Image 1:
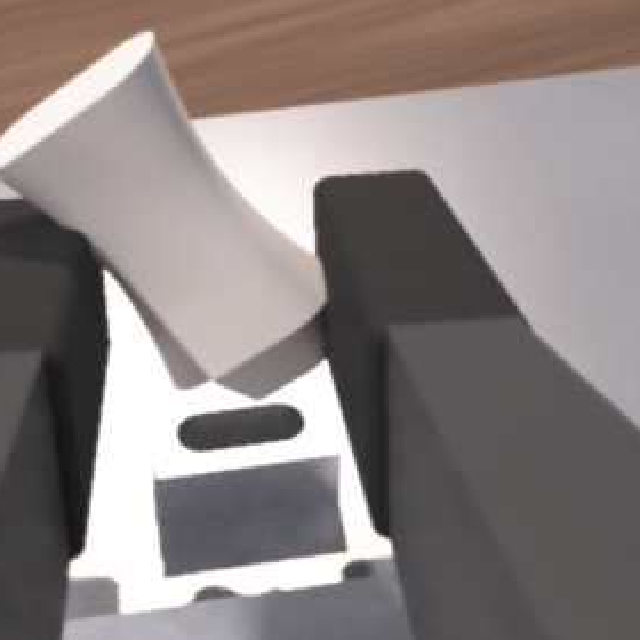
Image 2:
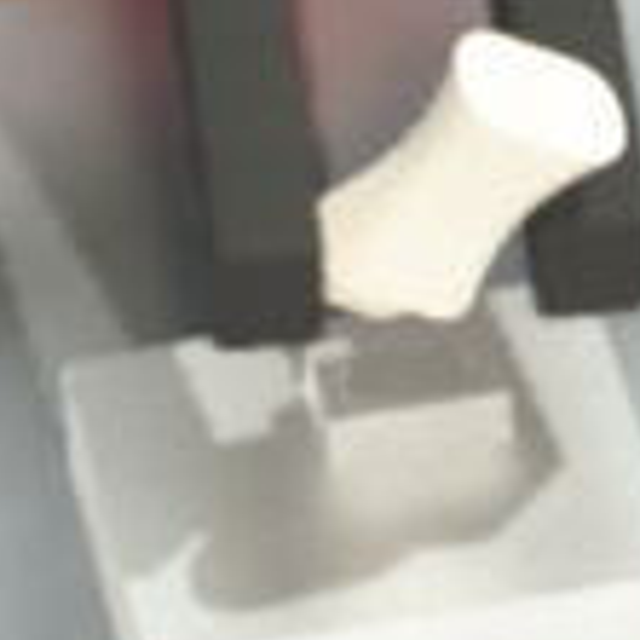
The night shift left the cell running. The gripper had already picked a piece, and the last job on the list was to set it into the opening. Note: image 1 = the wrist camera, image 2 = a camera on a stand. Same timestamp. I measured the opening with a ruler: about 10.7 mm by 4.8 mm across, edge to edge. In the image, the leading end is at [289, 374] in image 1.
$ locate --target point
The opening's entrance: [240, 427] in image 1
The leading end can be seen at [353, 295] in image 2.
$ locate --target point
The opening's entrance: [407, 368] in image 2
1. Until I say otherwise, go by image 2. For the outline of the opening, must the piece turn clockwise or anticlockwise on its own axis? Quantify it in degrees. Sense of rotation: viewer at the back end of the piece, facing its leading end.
anticlockwise, 6°
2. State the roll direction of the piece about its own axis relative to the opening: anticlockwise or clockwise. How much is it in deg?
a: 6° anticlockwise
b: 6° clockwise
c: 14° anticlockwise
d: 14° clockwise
b
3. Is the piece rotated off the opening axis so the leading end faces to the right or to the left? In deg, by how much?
left, 33°
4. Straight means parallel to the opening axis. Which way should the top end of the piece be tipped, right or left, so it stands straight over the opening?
It should be tipped left.
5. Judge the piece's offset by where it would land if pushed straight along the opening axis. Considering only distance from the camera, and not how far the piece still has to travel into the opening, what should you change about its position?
Move it closer to the camera
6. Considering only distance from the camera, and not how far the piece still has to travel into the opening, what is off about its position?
It is too far from the camera
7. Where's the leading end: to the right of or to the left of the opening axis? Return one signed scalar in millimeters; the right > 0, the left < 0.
-4.1
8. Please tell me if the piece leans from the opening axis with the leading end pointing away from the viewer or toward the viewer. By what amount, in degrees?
away, 7°
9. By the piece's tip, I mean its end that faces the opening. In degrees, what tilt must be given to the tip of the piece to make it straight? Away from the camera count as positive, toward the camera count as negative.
-7°
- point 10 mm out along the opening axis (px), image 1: [235, 332]
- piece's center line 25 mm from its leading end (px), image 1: [86, 125]
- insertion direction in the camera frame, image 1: [0.06, 0.77, 0.63]
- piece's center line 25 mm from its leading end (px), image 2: [526, 112]
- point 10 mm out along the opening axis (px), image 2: [404, 275]
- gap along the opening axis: 6.8 mm
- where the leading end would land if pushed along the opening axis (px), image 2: [355, 358]
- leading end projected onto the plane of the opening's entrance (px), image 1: [290, 438]
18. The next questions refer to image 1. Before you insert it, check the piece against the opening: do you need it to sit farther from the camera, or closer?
Farther
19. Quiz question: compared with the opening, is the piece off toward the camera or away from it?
Toward it
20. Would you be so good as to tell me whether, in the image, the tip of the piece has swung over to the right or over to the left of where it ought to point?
It has swung 33° over to the right.
